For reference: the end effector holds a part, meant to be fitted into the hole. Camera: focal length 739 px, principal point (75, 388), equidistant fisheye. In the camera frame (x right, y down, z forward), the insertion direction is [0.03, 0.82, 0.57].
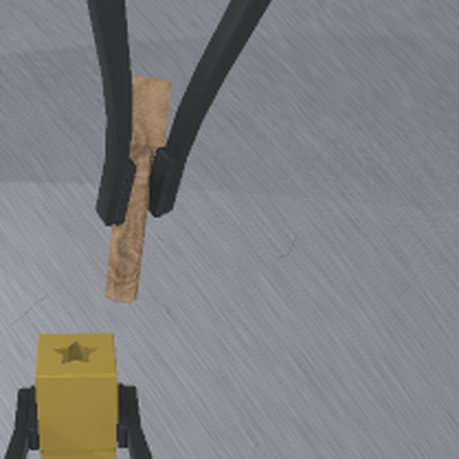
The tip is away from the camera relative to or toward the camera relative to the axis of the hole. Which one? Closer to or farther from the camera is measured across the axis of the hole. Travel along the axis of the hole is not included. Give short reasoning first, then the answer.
Tip at (121, 300), hole at (75, 353)
Gap along the axis ≈ 1.1 mm
Pushed straight in, it lands at (121, 304)
Its miss has a component of 48.0 px away from the camera
Scale that way ≈ 2.04 px/mm
Offset = 48.0 / 2.04 = 23.5 mm
Final answer: away
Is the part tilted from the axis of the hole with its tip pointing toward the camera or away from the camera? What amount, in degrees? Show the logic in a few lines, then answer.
If it were straight, the part would be seen about 62° from end-on
It's seen about 78° from end-on
Its rear end leans 78 - 62 = 16° away from the camera, so its tip points toward the camera
Final answer: toward, 16°
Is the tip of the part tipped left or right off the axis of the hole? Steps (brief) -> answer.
Tip at (121, 300)
50 mm back along its center line: (142, 106)
If it were straight, that would be at (121, 110)
The difference has a component of 24.0 px right
At about 4.19 px/mm, that's 24.0 / 4.19 = 5.7 mm
Its rear end leans asin(5.7 / 50) = 7° that way, so its tip points left
Final answer: left
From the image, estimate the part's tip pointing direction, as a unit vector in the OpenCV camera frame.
[-0.10, 0.94, 0.33]
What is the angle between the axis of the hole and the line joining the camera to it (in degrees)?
58°
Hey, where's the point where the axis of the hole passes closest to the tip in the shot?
(75, 348)
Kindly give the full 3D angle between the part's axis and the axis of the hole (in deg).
17°
